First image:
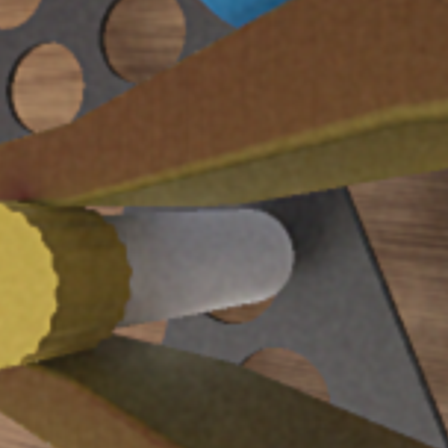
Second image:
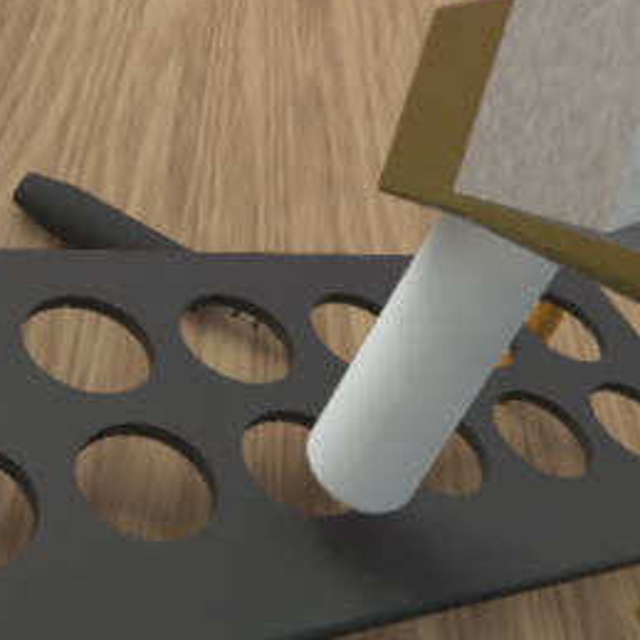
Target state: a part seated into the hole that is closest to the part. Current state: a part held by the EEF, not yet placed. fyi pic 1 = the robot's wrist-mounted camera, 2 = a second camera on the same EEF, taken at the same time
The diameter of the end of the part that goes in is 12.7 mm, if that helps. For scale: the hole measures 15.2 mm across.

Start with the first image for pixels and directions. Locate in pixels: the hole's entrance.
(230,272)

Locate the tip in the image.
(252,255)

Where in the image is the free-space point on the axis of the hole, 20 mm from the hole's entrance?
(165,281)

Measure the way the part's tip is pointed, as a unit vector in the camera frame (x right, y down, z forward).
[0.59, 0.00, 0.81]

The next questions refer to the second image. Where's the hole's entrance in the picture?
(304,460)

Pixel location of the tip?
(357,470)

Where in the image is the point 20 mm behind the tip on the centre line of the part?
(441,334)

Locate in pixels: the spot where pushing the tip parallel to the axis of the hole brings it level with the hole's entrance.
(333,508)

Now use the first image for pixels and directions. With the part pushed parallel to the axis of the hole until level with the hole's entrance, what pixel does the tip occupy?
(269,253)

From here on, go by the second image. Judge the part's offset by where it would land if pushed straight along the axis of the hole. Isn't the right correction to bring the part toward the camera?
No

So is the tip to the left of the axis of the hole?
no

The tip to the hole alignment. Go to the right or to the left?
left

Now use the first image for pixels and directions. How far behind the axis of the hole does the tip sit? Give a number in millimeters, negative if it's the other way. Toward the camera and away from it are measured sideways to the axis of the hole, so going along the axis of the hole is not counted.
-6.5
